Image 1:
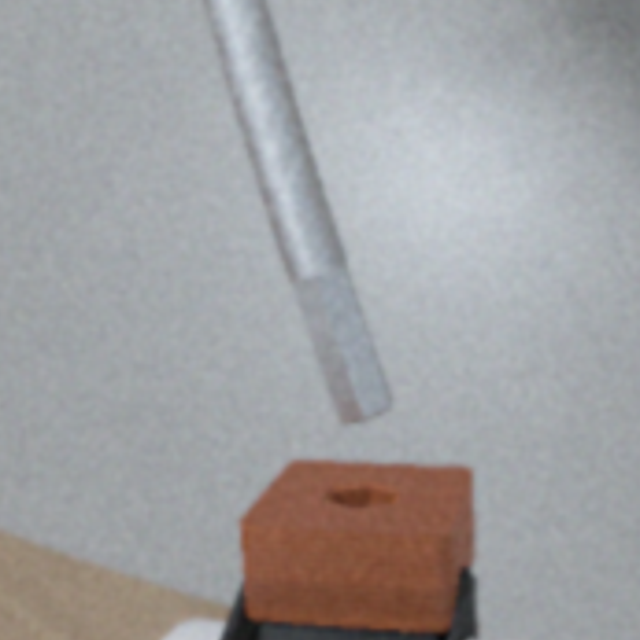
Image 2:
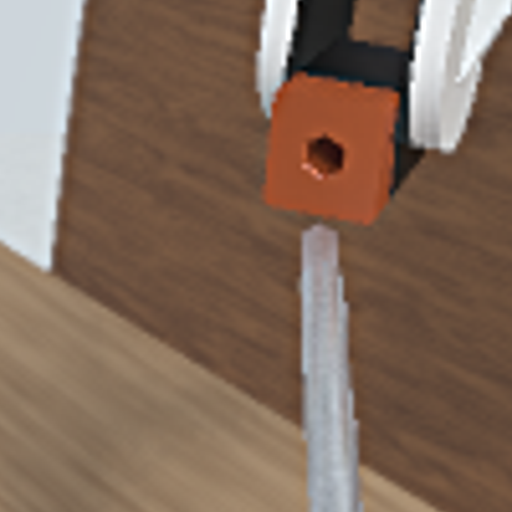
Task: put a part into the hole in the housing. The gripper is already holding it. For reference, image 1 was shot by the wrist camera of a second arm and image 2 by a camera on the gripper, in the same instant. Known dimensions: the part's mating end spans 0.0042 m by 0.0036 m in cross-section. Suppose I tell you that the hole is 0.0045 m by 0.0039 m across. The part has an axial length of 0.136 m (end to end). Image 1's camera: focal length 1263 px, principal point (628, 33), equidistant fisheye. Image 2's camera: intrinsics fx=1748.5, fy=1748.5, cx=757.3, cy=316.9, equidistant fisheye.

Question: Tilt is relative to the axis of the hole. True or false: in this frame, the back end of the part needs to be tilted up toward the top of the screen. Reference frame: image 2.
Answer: True
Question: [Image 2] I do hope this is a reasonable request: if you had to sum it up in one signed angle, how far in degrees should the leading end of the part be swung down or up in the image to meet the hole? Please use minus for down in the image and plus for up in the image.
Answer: -4°
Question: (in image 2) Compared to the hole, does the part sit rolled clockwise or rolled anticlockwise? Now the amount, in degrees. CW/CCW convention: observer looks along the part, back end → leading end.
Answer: Hard to tell from this view: probably between 13° clockwise and 18° anticlockwise. I'd look again from closer, or from another side.
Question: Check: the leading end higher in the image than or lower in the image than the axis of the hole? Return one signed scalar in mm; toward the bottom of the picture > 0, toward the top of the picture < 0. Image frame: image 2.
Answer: 8.1
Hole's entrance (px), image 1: (362, 494)
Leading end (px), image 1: (368, 414)
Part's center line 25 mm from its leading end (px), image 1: (250, 55)
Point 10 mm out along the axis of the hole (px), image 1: (356, 335)
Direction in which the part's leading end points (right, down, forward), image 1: [0.31, 0.95, -0.04]
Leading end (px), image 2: (319, 240)
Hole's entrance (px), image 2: (323, 157)
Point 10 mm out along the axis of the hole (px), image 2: (294, 188)
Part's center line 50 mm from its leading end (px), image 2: (335, 495)
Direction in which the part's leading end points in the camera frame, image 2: [-0.25, -0.43, 0.87]
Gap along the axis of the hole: 2.8 mm
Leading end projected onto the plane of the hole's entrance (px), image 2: (327, 231)
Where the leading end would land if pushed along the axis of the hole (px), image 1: (369, 455)
